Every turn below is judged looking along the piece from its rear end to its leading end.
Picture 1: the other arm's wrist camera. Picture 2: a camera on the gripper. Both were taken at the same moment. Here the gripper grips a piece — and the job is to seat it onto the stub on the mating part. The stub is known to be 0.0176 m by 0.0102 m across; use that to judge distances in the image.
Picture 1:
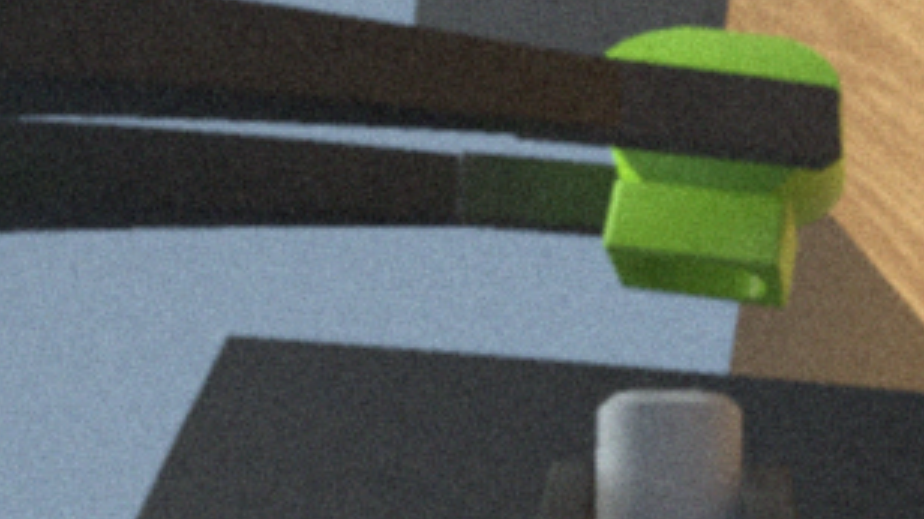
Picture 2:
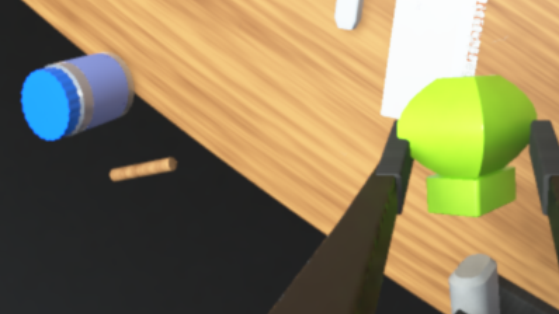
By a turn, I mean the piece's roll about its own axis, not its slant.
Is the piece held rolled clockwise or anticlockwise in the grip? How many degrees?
28° clockwise
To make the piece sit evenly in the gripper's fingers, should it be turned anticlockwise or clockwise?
anticlockwise
